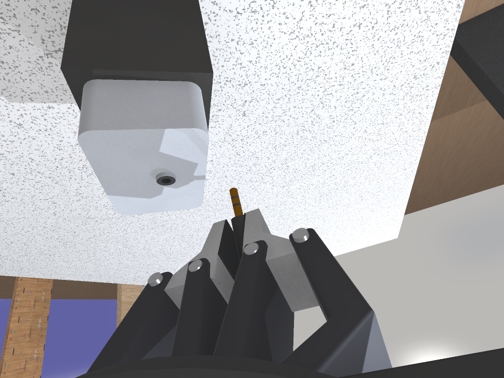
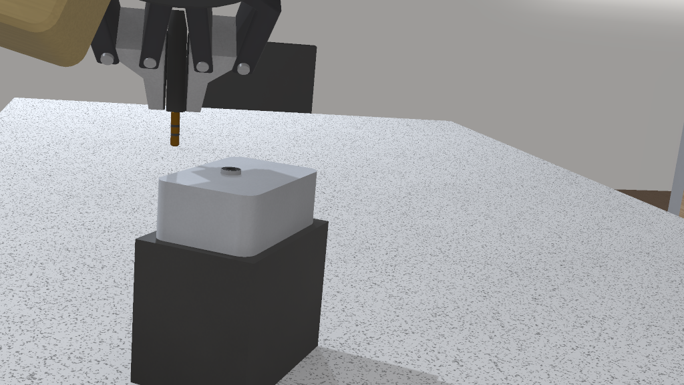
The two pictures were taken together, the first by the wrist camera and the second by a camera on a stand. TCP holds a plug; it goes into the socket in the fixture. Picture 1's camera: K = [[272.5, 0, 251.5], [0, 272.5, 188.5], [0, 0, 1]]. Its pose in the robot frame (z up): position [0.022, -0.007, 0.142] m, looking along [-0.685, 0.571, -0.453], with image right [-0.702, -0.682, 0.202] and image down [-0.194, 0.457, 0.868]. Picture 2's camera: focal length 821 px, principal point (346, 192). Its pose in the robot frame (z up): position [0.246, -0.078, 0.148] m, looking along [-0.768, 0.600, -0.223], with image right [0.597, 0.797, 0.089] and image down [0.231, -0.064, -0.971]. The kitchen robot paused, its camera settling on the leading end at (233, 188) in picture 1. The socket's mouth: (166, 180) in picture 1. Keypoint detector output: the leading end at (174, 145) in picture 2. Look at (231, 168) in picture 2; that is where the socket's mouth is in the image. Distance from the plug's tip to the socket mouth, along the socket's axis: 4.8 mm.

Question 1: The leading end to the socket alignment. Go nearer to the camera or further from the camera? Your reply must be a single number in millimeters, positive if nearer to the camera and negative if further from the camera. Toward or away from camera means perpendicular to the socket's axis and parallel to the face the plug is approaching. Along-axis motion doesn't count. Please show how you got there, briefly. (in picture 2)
Picture 2: leading end at (174, 145), socket at (231, 168)
Picture 1: leading end at (233, 188), socket at (166, 180)
Let g be the gap along the axis, d the offset away from picture 2's camera, and s the offset to the right in picture 2
s ≈ -22.4 mm
In picture 2 it looks 7.8 mm out along the axis: 0.98 g + 0.21 d + 0.01 s = 7.8
In picture 1 it looks 27.6 mm across the axis (right is positive): 0.52 d - 0.85 s = 27.6
Solving: g = 4.7 mm, d = 16.5 mm
Final answer: 16.5
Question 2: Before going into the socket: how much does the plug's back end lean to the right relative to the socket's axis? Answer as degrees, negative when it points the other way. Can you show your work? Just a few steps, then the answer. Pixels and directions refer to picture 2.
Leading end at (174, 145)
50 mm back along its center line: (177, 19)
If it were straight, that would be at (180, 19)
The difference has a component of 2.6 px to the left
At about 2.62 px/mm, that's 2.6 / 2.62 = 1.0 mm
Its back end leans asin(1.0 / 50) = 1° that way, so its leading end points to the right
Final answer: -1
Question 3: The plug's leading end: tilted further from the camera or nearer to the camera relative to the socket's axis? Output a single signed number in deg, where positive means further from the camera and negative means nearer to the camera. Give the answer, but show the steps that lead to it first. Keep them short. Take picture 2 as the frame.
If it were straight, the plug would be seen about 80° from end-on
It's seen about 81° from end-on
Its back end leans 81 - 80 = 1° further from the camera, so its leading end points nearer to the camera
Final answer: -1
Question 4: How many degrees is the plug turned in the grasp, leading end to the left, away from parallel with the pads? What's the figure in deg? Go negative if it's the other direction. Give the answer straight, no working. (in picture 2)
-1
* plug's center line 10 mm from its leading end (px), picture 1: (237, 209)
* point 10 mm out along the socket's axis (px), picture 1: (167, 202)
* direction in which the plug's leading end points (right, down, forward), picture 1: [-0.23, -0.87, 0.43]
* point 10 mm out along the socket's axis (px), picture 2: (232, 143)
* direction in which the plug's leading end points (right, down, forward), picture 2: [-0.06, 0.98, 0.20]
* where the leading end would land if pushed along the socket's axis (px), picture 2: (174, 157)
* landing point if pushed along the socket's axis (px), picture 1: (231, 179)
